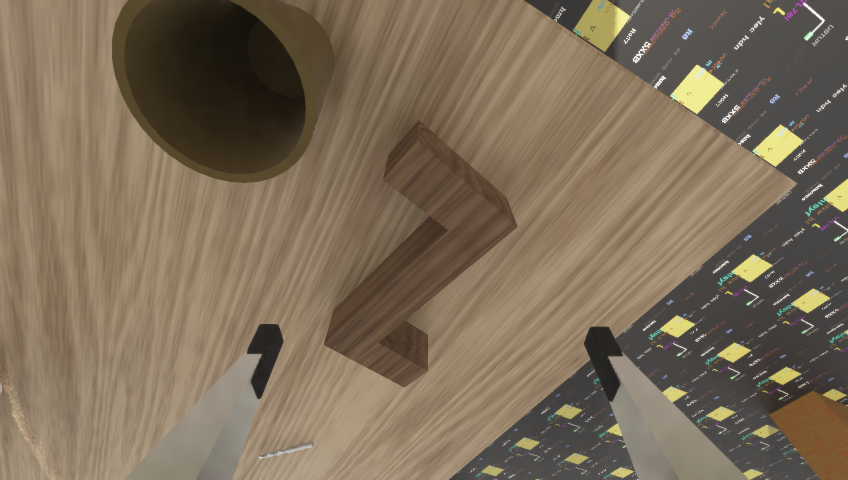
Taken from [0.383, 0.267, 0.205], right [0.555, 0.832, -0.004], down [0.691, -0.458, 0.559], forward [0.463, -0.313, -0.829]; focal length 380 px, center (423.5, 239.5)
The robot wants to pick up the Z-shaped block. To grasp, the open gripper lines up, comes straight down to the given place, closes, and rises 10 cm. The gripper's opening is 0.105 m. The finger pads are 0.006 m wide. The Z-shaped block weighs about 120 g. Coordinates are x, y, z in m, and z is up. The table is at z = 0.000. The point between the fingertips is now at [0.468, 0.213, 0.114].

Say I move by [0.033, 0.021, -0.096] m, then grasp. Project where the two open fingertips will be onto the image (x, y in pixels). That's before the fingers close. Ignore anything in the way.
[401, 226] and [583, 227]

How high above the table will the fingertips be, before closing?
0.019 m

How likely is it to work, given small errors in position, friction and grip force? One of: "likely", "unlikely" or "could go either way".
likely
